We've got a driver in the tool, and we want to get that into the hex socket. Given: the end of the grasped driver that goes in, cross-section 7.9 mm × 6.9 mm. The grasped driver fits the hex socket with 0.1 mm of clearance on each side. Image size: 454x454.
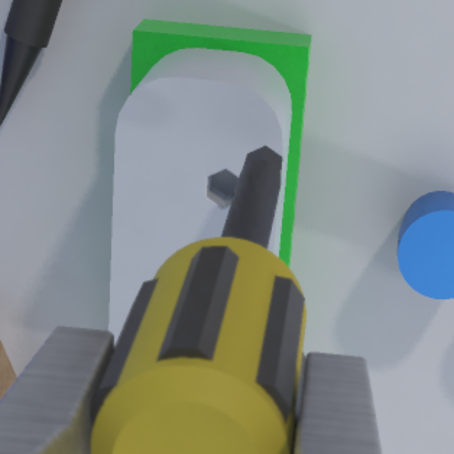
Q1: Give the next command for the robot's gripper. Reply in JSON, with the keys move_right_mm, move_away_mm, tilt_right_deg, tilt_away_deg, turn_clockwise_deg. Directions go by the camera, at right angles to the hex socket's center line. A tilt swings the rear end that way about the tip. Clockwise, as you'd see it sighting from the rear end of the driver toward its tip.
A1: {"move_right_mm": -6.0, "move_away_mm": 10.2, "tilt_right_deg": -1, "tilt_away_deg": -2, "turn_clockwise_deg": 0}
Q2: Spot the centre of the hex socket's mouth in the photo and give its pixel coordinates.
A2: (224, 189)
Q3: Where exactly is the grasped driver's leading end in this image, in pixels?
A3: (264, 164)
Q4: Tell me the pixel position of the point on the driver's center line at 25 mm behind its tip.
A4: (253, 205)
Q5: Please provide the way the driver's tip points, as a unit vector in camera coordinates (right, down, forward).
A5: [0.08, -0.47, 0.88]
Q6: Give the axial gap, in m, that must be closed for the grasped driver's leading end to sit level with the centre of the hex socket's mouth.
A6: 0.0104 m
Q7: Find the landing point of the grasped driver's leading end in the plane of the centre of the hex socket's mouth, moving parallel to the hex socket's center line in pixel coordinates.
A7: (268, 151)
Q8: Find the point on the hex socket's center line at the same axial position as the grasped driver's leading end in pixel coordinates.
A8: (218, 203)
